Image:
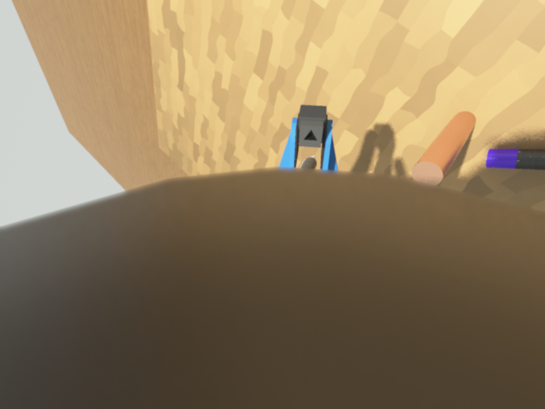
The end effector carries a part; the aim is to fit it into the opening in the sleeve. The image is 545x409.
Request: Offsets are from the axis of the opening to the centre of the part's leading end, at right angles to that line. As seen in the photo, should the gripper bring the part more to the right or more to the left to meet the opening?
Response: It should bring it more to the left.

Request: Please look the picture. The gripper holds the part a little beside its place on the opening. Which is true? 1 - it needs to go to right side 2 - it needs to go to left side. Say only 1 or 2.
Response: 2

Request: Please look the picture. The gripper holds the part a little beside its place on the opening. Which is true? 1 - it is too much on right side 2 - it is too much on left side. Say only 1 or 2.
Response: 1

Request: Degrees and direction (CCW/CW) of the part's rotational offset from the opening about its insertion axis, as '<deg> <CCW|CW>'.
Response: 22 CW

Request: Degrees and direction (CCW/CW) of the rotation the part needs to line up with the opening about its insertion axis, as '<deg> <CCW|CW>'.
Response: 22 CCW

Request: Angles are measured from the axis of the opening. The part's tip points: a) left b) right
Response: b

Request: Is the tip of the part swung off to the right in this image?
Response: Yes.

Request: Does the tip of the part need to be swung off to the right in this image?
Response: No.
